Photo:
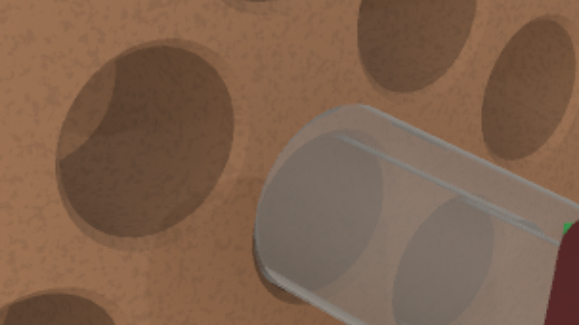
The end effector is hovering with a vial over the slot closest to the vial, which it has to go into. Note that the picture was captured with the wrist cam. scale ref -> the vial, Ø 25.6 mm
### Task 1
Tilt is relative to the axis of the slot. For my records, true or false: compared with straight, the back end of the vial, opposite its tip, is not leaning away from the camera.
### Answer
False
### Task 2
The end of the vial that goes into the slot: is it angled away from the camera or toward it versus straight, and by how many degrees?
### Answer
Toward the camera, 3°
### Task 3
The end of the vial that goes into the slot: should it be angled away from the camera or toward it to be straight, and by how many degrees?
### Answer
Away from the camera, 3°
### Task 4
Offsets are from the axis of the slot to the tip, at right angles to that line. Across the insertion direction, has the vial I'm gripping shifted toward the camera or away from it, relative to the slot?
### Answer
It has shifted away from the camera.
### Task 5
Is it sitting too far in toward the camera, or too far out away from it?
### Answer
Too far out away from it
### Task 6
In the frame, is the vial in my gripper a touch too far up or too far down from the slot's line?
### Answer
up
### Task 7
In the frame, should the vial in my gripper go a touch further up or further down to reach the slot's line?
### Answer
down
